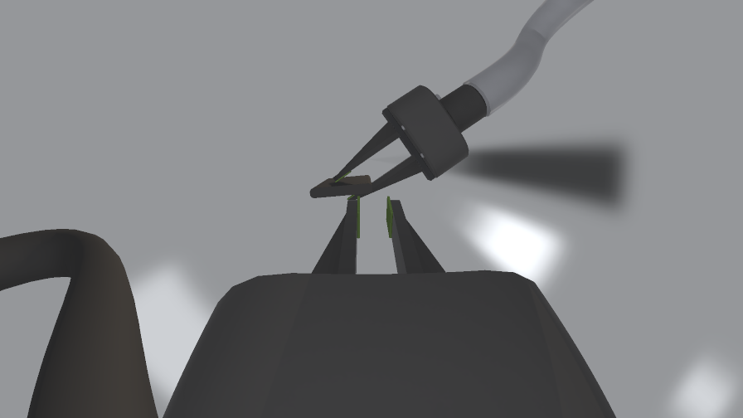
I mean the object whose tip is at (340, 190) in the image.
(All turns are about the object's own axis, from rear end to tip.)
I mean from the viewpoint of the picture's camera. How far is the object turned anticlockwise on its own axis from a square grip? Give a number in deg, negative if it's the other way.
-30

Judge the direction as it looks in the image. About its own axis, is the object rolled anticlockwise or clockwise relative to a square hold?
clockwise

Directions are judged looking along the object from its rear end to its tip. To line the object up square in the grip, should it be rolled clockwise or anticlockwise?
clockwise

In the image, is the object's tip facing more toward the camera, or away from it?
toward

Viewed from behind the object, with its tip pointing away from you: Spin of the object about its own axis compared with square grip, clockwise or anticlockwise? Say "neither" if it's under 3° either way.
anticlockwise
